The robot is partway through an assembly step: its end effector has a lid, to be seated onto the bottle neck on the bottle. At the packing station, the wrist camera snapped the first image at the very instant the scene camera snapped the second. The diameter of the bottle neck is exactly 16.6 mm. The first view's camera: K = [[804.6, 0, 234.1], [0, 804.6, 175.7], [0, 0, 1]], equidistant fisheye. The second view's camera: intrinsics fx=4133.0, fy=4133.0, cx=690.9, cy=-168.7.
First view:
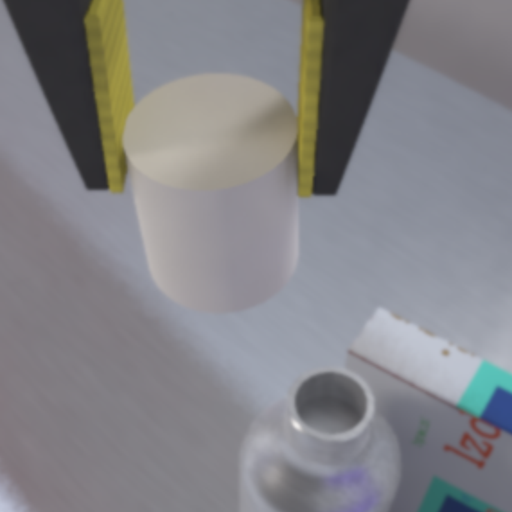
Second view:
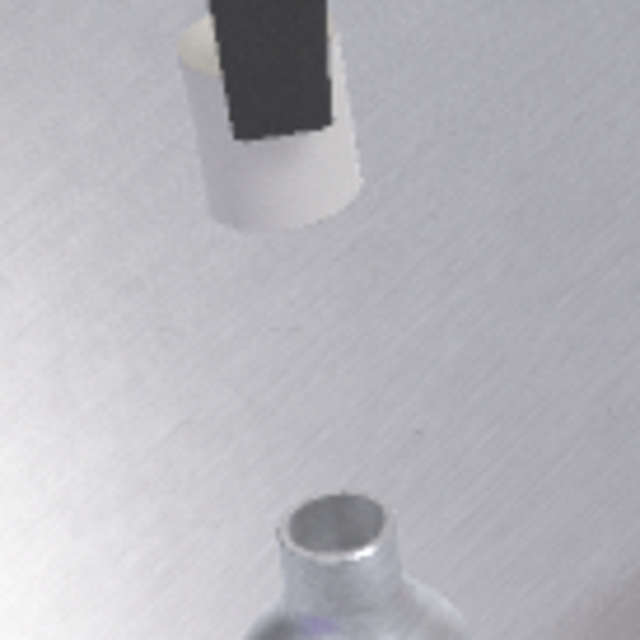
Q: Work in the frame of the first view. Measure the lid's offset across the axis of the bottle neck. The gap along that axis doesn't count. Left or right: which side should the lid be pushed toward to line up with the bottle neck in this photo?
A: right

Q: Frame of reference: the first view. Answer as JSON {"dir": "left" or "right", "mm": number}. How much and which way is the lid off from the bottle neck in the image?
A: {"dir": "left", "mm": 19.0}

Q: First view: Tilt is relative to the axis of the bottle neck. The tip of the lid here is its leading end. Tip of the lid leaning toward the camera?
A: No

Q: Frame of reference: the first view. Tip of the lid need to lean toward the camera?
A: Yes

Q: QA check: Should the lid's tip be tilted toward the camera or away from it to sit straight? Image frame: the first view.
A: The tip should be tilted 2° toward the camera.

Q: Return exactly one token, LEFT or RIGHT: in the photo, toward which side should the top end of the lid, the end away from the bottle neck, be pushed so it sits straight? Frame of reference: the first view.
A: RIGHT

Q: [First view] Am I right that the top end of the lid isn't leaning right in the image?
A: Yes
